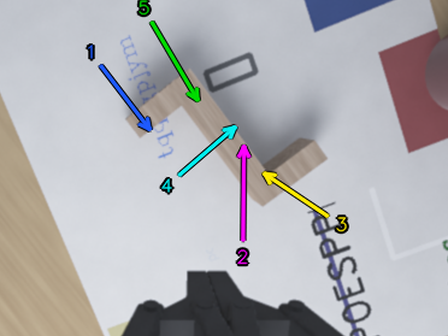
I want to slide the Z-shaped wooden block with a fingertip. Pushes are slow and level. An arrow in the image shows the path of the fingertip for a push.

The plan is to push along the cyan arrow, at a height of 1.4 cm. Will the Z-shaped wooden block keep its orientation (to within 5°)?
Yes.
